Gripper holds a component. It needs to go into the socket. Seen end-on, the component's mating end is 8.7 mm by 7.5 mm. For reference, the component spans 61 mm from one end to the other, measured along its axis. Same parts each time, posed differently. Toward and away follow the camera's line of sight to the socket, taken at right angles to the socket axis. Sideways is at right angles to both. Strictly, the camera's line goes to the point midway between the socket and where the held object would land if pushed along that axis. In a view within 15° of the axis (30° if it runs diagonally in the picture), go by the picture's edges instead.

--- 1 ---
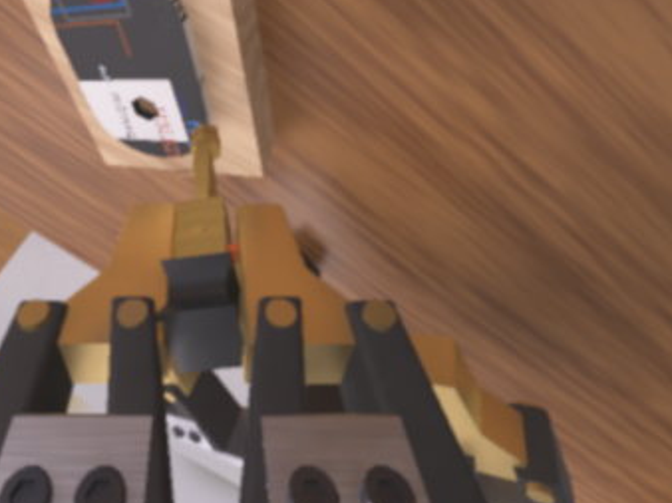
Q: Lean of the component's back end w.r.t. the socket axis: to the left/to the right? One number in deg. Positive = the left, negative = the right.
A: -13

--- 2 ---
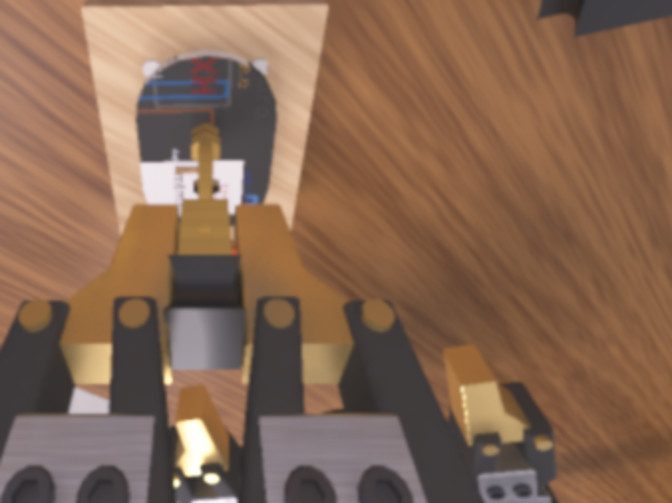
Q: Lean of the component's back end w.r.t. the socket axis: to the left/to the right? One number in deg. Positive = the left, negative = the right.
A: 2
